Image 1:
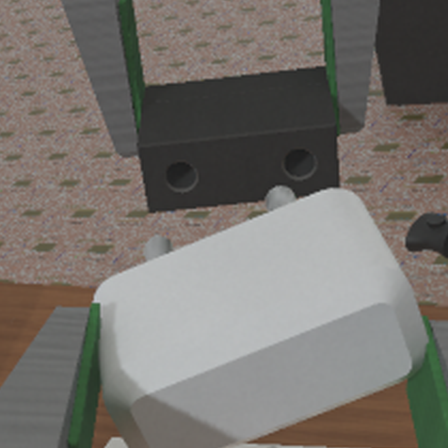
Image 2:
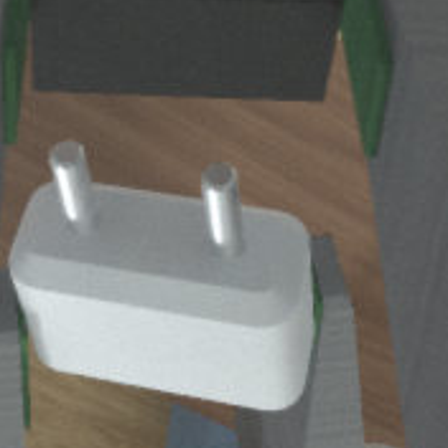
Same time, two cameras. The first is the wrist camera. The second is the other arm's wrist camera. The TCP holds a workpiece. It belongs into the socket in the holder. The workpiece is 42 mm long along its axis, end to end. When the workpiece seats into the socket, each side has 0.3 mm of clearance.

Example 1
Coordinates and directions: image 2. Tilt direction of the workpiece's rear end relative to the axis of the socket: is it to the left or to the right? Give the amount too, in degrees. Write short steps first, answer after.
Tip at [141, 162]
30 mm back along its center line: [166, 298]
If it were straight, that would be at [132, 294]
The difference has a component of 34.8 px to the right
At about 7.45 px/mm, that's 34.8 / 7.45 = 4.7 mm
Its rear end leans asin(4.7 / 30) = 9° that way, so its tip points to the left
Final answer: 9 degrees right
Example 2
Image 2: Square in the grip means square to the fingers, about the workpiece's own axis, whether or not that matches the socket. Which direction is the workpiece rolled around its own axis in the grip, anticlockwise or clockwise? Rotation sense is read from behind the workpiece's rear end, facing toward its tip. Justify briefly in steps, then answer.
Across its tip, its midline runs from [49, 149] to [236, 176]
Square in the fingers, that would run from [46, 181] to [235, 144]
So it's rolled about 23° anticlockwise
Final answer: anticlockwise
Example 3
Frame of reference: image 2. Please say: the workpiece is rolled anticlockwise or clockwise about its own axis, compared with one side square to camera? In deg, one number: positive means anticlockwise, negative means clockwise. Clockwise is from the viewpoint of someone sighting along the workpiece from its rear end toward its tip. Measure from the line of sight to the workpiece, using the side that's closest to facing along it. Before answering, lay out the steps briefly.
Across its tip, its midline runs from [49, 149] to [236, 176]
Square to the camera, that would run from [46, 180] to [235, 145]
So it's rolled about 23° anticlockwise
Final answer: +23
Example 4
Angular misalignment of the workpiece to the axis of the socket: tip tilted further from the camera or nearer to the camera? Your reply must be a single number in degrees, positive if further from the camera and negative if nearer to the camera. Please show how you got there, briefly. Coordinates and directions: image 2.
Tip at [141, 162]
30 mm back along its center line: [166, 298]
If it were straight, that would be at [132, 294]
The difference has a component of 2.3 px nearer to the camera
At about 6.68 px/mm, that's 2.3 / 6.68 = 0.3 mm
Its rear end leans asin(0.3 / 30) = 1° that way, so its tip points further from the camera
Final answer: +1
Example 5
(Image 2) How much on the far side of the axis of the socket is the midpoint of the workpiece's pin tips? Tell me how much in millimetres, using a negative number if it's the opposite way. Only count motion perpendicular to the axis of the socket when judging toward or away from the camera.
-1.5
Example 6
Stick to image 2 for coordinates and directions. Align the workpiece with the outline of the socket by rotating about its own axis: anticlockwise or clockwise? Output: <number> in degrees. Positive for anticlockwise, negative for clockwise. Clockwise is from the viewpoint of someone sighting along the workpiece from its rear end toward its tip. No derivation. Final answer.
-14
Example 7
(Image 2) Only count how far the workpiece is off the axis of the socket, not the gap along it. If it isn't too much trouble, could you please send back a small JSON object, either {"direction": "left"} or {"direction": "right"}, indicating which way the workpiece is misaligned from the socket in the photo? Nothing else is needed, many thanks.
{"direction": "left"}
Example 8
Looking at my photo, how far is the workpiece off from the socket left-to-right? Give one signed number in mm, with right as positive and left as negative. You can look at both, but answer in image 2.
-3.1 mm
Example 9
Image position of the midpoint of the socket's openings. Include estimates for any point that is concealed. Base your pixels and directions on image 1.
[239, 170]
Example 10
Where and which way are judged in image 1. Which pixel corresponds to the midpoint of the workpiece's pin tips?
[218, 223]
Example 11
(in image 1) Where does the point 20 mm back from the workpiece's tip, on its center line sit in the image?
[241, 292]
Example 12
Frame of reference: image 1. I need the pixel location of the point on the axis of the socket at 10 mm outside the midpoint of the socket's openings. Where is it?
[240, 200]
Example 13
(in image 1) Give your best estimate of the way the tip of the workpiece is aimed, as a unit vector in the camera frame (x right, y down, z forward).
[-0.13, -0.52, 0.84]
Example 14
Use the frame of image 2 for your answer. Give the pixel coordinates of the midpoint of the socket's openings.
[176, 54]
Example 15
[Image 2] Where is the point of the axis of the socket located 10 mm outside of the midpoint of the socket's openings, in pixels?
[171, 110]
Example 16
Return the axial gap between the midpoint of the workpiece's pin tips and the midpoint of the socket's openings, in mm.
18.7
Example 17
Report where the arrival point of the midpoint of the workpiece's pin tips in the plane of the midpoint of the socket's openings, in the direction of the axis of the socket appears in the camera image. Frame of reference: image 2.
[147, 63]
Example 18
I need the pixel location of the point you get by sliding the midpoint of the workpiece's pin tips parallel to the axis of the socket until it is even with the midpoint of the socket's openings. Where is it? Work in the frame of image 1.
[218, 165]
